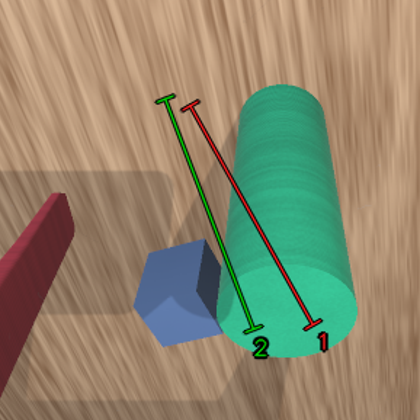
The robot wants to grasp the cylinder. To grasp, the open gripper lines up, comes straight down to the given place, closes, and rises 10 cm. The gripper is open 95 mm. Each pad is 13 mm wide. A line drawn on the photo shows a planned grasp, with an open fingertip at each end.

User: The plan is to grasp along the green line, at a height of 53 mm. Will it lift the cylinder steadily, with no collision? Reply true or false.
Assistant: false
